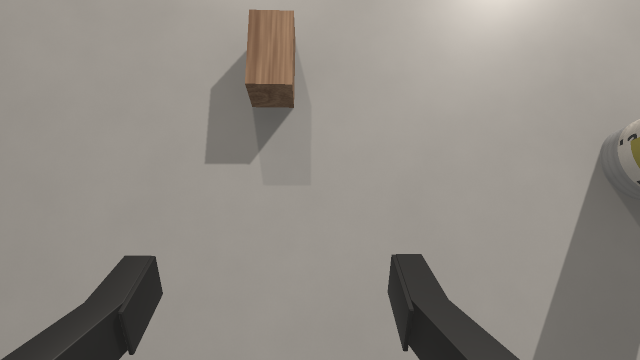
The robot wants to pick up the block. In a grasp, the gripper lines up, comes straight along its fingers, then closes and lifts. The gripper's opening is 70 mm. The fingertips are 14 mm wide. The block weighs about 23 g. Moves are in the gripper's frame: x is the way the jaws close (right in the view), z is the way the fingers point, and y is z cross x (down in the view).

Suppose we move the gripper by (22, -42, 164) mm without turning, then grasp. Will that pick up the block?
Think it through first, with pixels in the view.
Open fingertips: (272, 55) and (382, 56)
Their height above the table: 8 mm
Way in: a finger hits the block at (251, 77).
Answer: No.

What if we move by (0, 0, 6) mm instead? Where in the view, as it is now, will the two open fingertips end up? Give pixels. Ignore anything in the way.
(165, 263) and (386, 262)

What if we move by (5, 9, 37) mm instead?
(207, 234) and (383, 233)

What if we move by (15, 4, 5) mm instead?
(213, 272) and (430, 271)

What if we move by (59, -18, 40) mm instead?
(344, 167) and (526, 167)
